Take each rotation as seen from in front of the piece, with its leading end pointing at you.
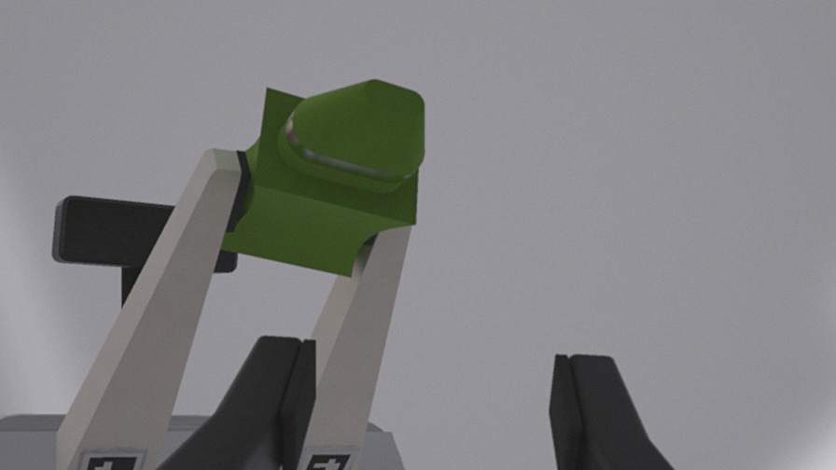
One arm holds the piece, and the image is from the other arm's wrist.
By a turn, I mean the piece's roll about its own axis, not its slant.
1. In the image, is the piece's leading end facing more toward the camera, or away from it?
toward
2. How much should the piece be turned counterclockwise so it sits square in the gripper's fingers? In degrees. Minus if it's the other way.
8
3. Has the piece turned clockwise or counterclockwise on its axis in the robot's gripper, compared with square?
clockwise
